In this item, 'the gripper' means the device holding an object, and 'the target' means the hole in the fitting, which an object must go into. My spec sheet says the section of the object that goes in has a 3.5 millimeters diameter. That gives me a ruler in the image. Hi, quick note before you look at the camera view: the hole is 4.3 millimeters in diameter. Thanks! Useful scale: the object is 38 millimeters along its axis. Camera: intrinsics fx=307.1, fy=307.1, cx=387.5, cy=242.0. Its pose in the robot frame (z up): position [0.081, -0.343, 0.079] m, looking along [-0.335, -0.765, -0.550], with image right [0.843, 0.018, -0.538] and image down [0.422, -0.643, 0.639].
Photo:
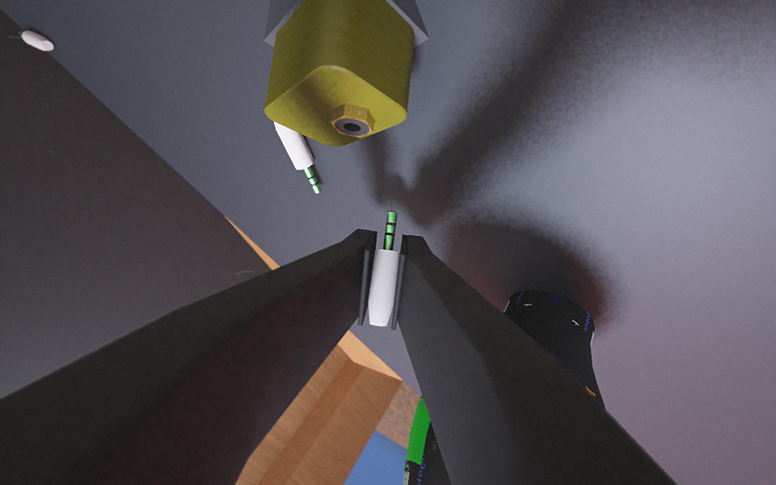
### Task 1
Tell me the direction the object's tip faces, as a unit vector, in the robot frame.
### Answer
[-0.36, 0.52, -0.78]
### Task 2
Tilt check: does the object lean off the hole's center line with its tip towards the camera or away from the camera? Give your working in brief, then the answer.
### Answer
If it were straight, the object would be seen about 77° from end-on
It's seen about 75° from end-on
Its tail end leans 77 - 75 = 2° towards the camera, so its tip points away from the camera
Answer: away
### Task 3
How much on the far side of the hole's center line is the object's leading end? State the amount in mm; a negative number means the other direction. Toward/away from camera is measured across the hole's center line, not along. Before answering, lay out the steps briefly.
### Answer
Tip at (392, 211), hole at (352, 127)
Gap along the axis ≈ 12.2 mm
Pushed straight in, it lands at (396, 177)
Its miss has a component of 43.2 px away from the camera
Scale that way ≈ 1.32 px/mm
Offset = 43.2 / 1.32 = 32.7 mm
Answer: 32.7
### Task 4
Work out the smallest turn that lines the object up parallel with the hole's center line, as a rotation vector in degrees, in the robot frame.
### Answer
[2, 1, 0]
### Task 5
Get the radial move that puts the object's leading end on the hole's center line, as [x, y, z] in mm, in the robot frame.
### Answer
[-0.8, 28.6, 21.2]
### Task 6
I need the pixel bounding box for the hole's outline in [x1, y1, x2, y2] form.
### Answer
[343, 122, 360, 131]
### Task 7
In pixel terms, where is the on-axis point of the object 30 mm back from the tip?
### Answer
(381, 299)
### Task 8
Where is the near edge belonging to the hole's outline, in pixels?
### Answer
(351, 122)
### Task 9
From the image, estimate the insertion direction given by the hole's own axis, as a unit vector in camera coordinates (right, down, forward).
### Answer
[0.10, -0.99, 0.12]
